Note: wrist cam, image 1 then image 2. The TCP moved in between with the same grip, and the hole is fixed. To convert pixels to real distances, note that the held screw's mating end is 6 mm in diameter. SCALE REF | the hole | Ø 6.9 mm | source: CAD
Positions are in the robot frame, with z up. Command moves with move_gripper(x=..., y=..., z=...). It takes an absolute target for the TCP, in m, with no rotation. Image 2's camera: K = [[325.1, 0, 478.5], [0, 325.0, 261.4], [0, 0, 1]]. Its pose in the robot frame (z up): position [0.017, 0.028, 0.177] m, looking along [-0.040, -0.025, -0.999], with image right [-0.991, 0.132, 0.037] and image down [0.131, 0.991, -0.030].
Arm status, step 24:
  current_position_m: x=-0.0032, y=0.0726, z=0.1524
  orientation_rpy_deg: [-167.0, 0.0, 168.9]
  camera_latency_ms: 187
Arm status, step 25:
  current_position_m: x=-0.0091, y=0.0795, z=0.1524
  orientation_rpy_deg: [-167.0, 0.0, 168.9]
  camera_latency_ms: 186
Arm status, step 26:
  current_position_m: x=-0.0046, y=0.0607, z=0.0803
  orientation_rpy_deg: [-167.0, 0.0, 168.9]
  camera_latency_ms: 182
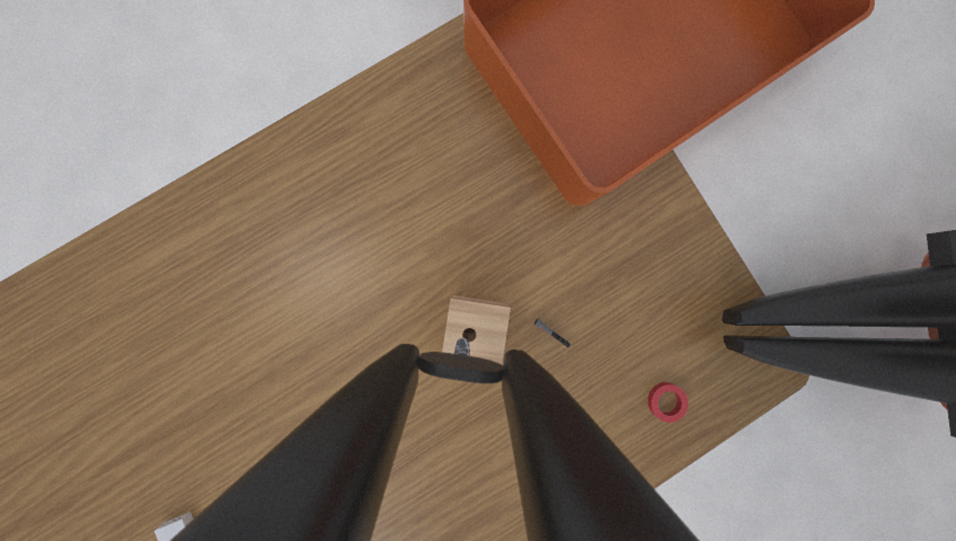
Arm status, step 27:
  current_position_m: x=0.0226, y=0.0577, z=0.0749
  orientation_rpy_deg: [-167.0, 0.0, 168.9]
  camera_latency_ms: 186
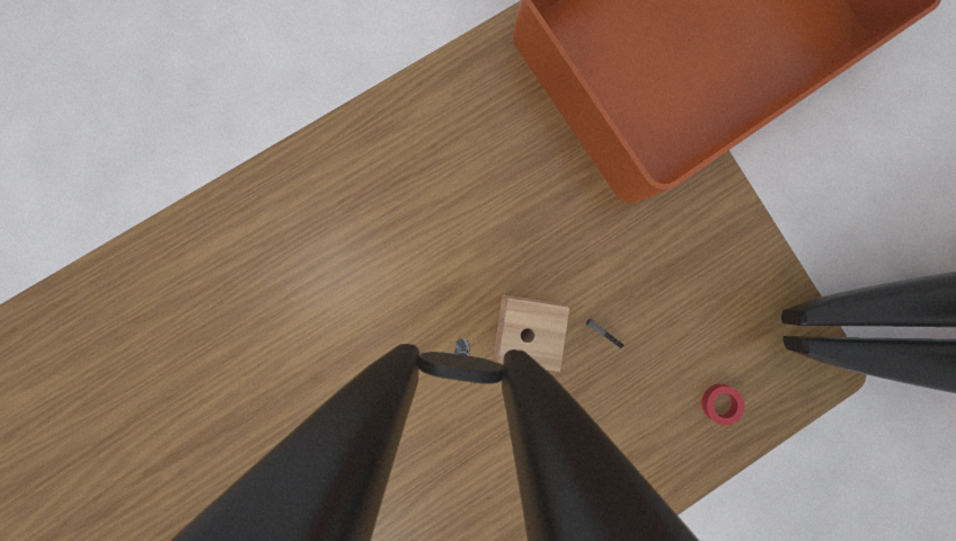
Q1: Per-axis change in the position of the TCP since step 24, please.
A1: x=0.0258, y=-0.0149, z=-0.0775
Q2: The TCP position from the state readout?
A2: x=0.0226, y=0.0577, z=0.0749
